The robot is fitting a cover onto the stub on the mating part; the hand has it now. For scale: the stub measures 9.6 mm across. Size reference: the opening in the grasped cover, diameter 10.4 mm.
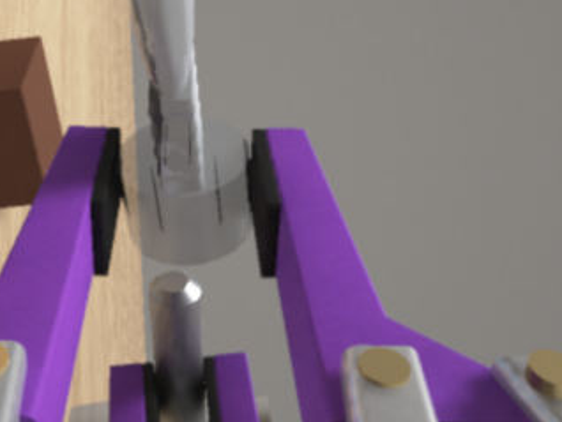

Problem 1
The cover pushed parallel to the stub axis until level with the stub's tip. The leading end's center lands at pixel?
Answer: (193, 288)

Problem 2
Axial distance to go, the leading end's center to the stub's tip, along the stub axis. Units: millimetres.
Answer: 15.1 mm

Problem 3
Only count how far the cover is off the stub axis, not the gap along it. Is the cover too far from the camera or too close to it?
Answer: Too close to the camera, by 2.2 mm.

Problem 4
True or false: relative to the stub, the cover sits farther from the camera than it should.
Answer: False

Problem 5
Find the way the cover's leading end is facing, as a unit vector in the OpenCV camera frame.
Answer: [0.10, 0.80, 0.59]

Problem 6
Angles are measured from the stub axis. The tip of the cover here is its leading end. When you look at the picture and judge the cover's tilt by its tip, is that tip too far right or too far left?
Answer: The tip is too far right.

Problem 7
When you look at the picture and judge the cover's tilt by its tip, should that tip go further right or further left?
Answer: The tip should go further left.

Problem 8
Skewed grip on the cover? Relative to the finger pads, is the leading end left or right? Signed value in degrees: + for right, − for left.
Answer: 6

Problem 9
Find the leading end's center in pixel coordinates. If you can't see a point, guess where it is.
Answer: (190, 221)

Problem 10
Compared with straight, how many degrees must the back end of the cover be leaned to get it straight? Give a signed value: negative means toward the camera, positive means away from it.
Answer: +5°

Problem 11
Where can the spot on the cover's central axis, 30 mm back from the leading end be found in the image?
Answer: (170, 67)

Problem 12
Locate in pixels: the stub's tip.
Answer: (173, 281)

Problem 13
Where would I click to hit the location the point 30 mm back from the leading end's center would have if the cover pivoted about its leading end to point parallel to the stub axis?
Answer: (182, 57)

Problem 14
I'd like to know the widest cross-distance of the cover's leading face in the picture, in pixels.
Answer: 124 px

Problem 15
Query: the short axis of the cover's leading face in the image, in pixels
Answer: 84 px

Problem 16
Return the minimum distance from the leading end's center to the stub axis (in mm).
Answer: 4.2 mm
